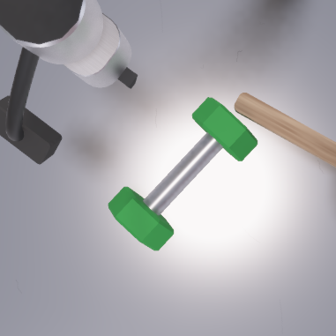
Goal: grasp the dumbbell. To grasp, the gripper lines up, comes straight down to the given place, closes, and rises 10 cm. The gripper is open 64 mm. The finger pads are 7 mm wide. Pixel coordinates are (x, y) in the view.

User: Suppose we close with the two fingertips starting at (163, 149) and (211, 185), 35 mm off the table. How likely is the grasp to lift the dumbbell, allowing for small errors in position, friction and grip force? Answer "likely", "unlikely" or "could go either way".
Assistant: could go either way
